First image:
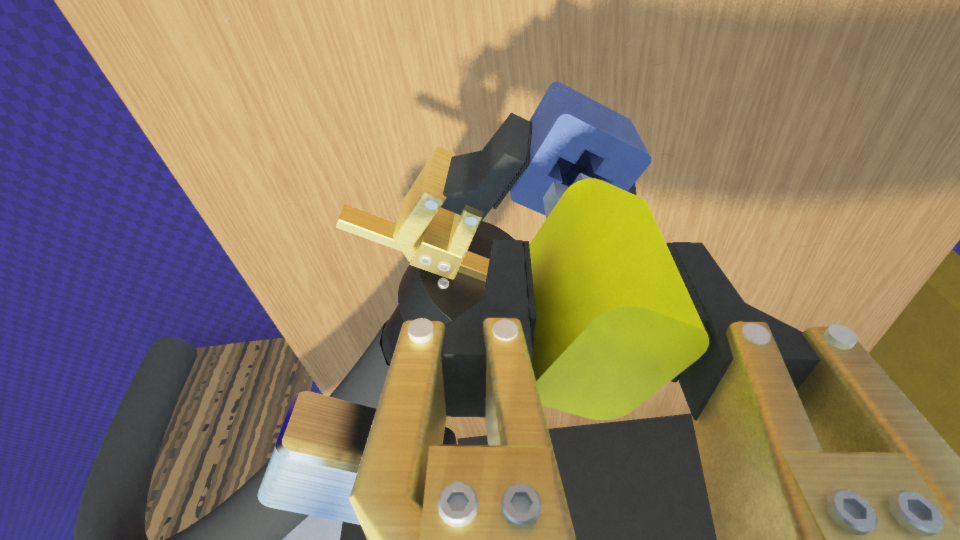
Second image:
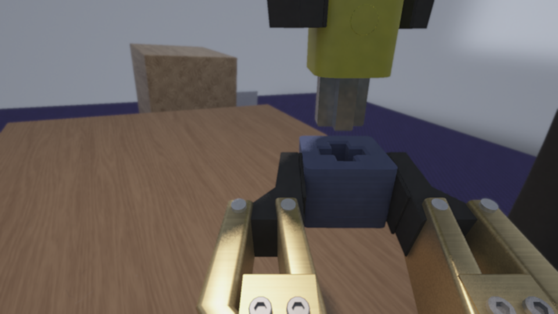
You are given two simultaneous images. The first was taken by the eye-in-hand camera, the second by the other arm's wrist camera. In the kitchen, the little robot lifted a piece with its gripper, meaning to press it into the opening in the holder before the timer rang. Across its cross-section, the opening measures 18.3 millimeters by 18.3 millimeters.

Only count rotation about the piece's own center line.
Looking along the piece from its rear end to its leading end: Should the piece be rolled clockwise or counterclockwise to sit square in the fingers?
counterclockwise

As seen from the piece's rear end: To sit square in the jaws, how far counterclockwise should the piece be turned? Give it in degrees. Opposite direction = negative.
24
